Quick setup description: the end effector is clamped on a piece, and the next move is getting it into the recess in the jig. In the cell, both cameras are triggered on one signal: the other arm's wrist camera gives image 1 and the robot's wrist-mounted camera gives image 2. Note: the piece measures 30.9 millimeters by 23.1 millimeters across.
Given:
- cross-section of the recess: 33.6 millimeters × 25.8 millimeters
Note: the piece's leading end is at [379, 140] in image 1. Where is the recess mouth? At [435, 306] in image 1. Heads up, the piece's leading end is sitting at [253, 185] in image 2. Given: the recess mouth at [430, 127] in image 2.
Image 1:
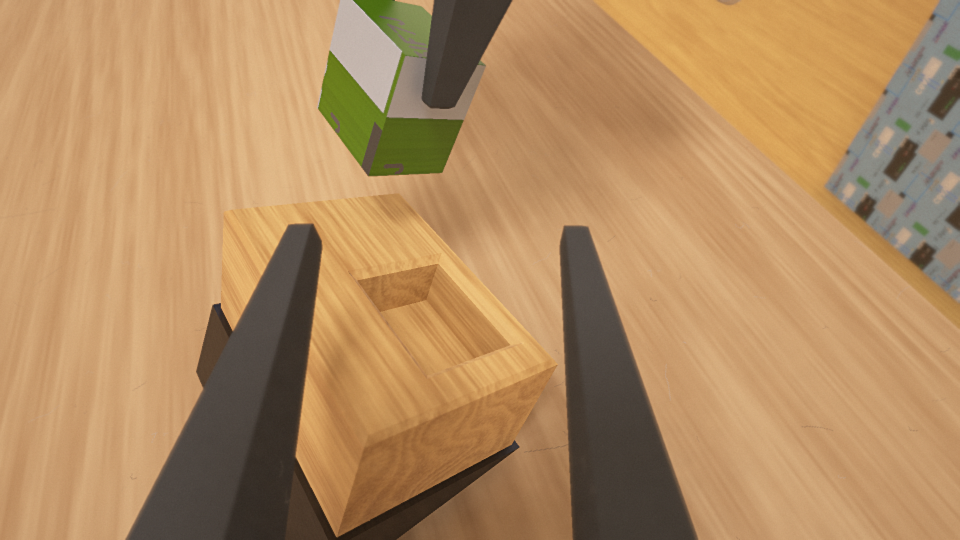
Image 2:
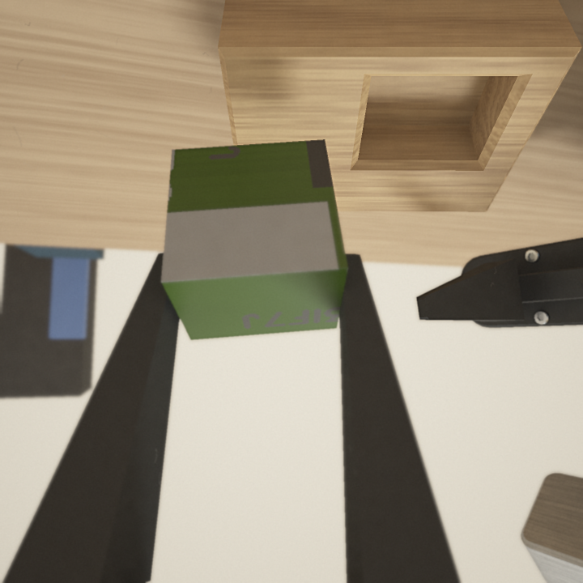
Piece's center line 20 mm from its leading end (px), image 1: [400, 72]
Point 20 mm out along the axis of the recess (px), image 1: [457, 243]
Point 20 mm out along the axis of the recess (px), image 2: [442, 187]
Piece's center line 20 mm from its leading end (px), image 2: [257, 258]
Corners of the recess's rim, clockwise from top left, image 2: [371, 81], [519, 81], [479, 165], [358, 165]
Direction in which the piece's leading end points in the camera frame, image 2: [-0.08, -0.86, 0.51]
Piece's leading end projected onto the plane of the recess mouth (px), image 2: [258, 117]
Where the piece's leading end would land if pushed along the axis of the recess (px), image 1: [365, 209]
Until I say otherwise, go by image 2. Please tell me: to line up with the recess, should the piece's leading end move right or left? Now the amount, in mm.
Right, 42 mm
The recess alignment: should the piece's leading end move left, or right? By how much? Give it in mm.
Right, 42 mm
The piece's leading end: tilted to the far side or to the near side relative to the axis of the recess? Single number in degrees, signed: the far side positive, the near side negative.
1
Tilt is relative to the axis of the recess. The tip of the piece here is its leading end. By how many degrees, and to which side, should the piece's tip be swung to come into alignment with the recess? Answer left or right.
6 degrees, right
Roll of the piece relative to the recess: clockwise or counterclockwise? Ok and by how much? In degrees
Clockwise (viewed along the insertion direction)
0°
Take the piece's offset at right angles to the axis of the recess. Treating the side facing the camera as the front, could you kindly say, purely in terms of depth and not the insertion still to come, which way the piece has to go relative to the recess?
Toward the back
